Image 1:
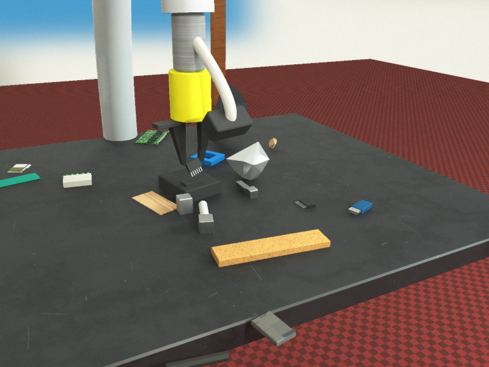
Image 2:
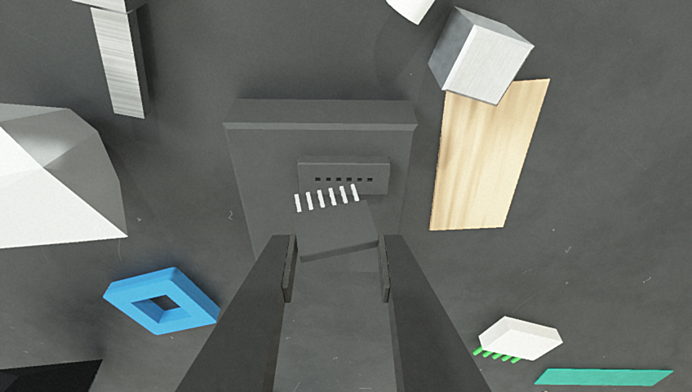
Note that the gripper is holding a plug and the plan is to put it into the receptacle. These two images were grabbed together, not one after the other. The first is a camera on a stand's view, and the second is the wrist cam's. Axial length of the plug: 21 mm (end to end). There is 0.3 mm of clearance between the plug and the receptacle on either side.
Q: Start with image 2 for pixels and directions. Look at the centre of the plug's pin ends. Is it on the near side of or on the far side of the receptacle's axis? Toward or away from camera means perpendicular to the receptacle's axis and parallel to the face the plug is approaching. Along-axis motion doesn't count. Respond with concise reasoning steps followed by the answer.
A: Image 2: leading end at [324, 190], receptacle at [344, 179]
Image 1: leading end at [197, 173], receptacle at [192, 180]
Let g be the gap along the axis, d the offset away from image 2's camera, and s the offset to the right in image 2
s ≈ -6.1 mm
In image 2 it looks 3.1 mm out along the axis: 0.61 g + 0.79 d + 0.03 s = 3.1
In image 1 it looks 9.4 mm out along the axis: 0.92 g + 0.34 d - 0.2 s = 9.4
Solving: g = 10.3 mm, d = -3.8 mm
Final answer: near side
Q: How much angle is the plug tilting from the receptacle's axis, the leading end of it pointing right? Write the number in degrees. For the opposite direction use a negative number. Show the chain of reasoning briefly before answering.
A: Leading end at [324, 190]
20 mm back along its center line: [339, 248]
If it were straight, that would be at [321, 238]
The difference has a component of 18.5 px right
At about 3.71 px/mm, that's 18.5 / 3.71 = 5.0 mm
Its back end leans asin(5.0 / 20) = 14° that way, so its leading end points left
Final answer: -14
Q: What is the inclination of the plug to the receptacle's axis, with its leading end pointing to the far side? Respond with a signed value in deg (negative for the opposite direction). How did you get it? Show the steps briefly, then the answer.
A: If it were straight, the plug would be seen about 39° from end-on
It's seen about 56° from end-on
Its back end leans 56 - 39 = 17° to the far side, so its leading end points to the near side
Final answer: -17
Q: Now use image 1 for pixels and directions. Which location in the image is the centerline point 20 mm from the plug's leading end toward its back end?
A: [191, 161]
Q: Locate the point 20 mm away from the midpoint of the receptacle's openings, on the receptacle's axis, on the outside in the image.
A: [192, 167]
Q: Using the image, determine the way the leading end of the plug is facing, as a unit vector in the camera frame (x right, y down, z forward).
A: [0.35, 0.88, 0.32]
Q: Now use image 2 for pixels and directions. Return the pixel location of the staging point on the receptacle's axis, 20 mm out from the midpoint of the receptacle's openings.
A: [343, 221]
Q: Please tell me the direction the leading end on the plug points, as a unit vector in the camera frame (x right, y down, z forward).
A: [-0.24, -0.81, 0.53]
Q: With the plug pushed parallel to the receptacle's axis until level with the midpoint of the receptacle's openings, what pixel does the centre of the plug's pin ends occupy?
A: [326, 170]
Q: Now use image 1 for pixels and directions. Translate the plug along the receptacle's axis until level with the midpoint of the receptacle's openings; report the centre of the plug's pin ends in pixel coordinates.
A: [197, 180]
